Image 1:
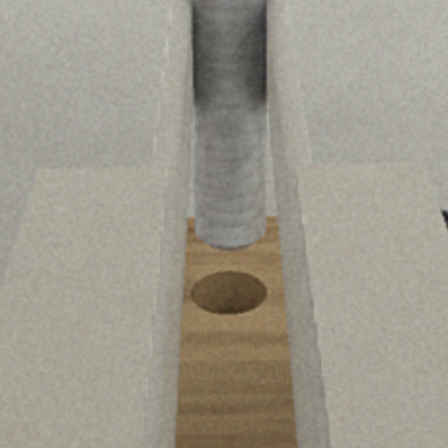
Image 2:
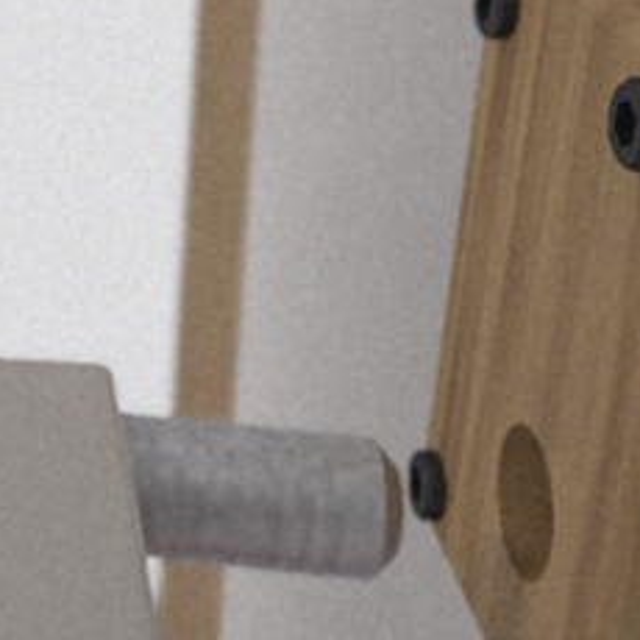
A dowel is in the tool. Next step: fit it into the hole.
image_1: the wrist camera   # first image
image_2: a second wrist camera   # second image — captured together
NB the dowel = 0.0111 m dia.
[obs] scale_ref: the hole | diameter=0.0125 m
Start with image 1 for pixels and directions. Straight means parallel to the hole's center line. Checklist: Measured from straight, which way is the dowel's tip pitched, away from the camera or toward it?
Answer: The tip is pitched 4° toward the camera.
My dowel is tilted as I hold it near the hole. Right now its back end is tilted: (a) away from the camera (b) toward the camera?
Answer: a
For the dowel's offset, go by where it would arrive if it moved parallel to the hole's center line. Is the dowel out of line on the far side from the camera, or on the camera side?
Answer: On the camera side, 3.0 mm.
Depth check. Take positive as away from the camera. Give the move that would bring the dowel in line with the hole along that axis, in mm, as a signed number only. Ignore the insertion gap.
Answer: +3.0
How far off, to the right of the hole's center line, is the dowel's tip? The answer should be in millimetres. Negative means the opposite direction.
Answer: 0.4
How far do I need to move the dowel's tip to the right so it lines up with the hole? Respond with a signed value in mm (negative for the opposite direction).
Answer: -0.4
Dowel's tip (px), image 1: [230, 240]
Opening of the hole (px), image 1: [228, 292]
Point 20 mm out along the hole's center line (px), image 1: [226, 185]
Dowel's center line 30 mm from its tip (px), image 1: [229, 60]
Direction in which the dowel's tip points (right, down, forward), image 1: [0.00, 0.95, 0.33]
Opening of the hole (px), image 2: [524, 502]
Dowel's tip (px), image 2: [393, 510]
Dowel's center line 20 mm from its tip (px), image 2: [146, 485]
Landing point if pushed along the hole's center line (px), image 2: [537, 518]
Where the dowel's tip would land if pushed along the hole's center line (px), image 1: [231, 302]
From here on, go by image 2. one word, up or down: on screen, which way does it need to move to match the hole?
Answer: up
